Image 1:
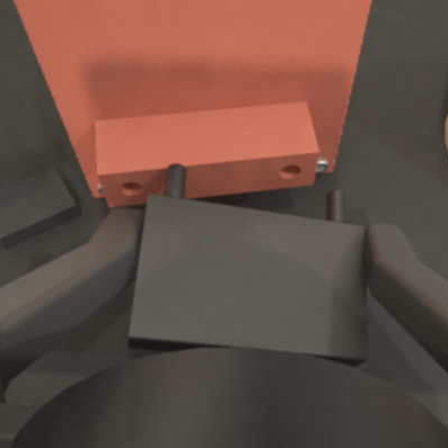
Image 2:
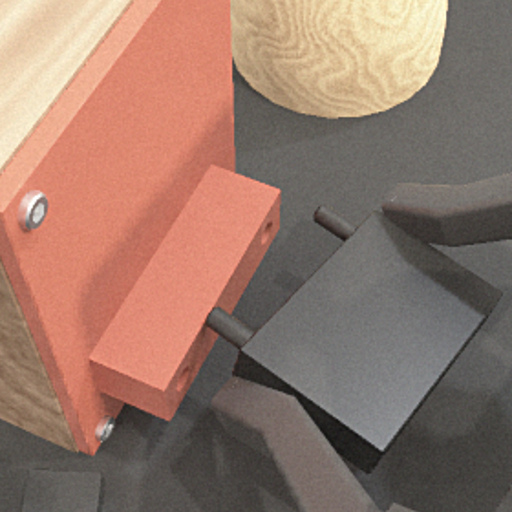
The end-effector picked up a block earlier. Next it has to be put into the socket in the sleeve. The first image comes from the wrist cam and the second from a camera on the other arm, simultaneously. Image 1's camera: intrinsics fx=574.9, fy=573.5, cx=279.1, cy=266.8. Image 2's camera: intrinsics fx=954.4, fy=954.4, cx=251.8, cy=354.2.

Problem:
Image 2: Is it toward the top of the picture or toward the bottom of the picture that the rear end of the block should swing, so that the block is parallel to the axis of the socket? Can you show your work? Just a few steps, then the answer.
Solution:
Leading end at (267, 260)
30 mm back along its center line: (379, 337)
If it were straight, that would be at (394, 309)
The difference has a component of 31.6 px toward the bottom of the picture
At about 4.71 px/mm, that's 31.6 / 4.71 = 6.7 mm
Its rear end leans asin(6.7 / 30) = 13° that way, so its leading end points toward the top of the picture
=> Up
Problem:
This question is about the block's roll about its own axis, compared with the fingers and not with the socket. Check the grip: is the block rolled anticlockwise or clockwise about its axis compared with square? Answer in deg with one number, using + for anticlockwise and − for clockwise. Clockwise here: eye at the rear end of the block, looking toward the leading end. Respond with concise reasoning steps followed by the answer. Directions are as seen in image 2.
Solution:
Across its leading end, its midline runs from (203, 320) to (322, 206)
Square in the fingers, that would run from (201, 332) to (326, 193)
So it's rolled about 11° clockwise
=> -11
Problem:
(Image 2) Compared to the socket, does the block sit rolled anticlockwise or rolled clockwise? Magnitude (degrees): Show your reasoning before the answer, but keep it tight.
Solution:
Across its leading end, its midline runs from (203, 320) to (322, 206)
Matched to the socket, that would run from (201, 332) to (326, 193)
So it's rolled about 11° clockwise
=> 11 degrees clockwise
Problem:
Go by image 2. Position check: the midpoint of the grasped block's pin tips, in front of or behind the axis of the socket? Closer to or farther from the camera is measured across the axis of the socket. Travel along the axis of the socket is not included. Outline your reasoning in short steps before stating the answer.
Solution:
Image 2: leading end at (267, 260), socket at (226, 302)
Image 1: leading end at (259, 180), socket at (212, 180)
Let g be the gap along the axis, d the offset away from image 2's camera, and s the offset downward in image 2
s ≈ -11.9 mm
In image 2 it looks 4.7 mm out along the axis: 0.97 g + 0.25 d + 0.01 s = 4.7
In image 1 it looks 11.8 mm across the axis (right is positive): 0.48 d - 0.88 s = 11.8
Solving: g = 4.3 mm, d = 2.8 mm
=> Behind
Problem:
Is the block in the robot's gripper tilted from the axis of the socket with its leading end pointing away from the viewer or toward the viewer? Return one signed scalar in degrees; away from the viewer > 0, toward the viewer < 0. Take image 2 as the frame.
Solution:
1
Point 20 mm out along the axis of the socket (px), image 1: (222, 245)
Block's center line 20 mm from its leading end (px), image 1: (255, 251)
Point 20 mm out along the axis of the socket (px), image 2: (310, 336)
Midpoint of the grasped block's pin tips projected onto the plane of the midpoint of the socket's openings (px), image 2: (249, 253)
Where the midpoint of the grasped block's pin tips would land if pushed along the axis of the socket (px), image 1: (256, 167)
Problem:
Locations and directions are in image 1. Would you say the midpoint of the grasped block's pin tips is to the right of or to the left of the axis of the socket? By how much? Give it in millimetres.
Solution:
11.9 mm right
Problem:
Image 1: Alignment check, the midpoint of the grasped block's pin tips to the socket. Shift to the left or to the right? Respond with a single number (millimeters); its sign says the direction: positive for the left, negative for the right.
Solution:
11.9
